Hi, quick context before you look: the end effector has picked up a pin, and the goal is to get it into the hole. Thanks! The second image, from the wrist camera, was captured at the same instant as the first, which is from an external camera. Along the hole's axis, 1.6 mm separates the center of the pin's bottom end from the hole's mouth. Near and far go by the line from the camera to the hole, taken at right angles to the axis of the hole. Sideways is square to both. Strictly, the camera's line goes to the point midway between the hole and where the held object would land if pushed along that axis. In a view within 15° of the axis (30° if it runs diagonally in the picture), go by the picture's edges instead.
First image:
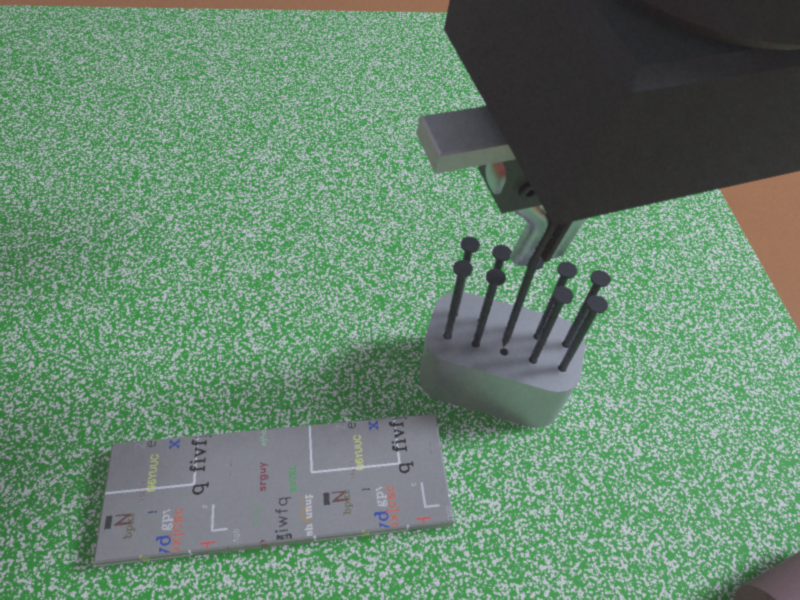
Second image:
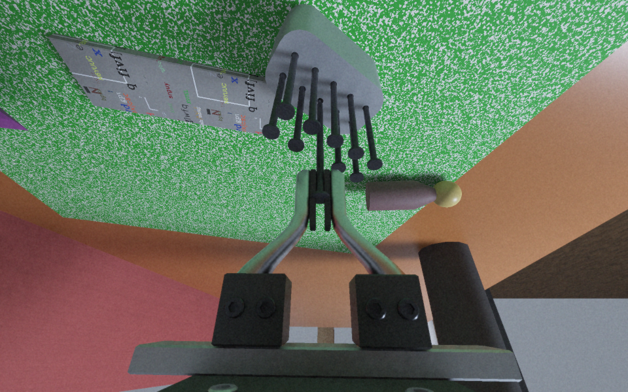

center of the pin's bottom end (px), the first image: [503, 346]
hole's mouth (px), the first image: [504, 351]
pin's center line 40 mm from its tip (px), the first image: [528, 276]
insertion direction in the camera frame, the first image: [-0.06, 0.59, 0.80]
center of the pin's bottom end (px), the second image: [319, 100]
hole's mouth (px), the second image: [320, 101]
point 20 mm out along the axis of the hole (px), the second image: [319, 126]
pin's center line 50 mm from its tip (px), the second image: [320, 174]
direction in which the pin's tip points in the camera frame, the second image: [0.01, -0.80, 0.60]
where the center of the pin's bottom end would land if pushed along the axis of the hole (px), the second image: [319, 98]
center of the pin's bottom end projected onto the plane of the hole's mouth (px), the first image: [502, 349]

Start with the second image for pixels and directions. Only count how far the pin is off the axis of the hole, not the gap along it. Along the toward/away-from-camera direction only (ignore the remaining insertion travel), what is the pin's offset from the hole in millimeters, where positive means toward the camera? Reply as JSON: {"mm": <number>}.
{"mm": 1.3}

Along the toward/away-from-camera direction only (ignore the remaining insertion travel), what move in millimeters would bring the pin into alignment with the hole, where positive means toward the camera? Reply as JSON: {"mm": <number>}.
{"mm": -1.3}

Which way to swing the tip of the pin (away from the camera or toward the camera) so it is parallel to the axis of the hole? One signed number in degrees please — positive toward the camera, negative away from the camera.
+1.9

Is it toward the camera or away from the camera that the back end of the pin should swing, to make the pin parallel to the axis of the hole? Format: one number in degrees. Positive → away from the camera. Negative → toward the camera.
+1.9

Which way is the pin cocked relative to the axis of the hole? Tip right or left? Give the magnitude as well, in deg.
left, 1.1 degrees

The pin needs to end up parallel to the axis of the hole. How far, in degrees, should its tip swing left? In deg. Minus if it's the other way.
-1.1

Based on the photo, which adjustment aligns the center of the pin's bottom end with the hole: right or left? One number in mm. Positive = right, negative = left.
+0.1
